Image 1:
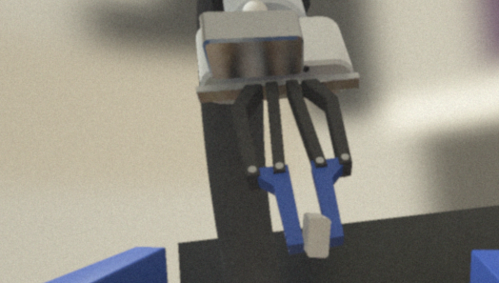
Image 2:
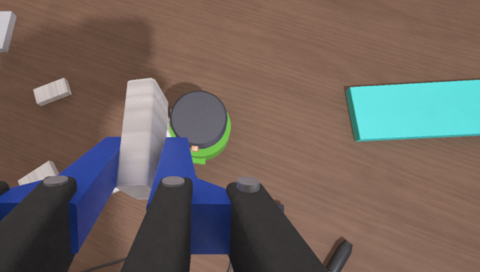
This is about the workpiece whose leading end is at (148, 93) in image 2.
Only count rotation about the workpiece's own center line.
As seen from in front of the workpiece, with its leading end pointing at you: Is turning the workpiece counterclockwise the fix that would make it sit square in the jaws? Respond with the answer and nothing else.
Yes
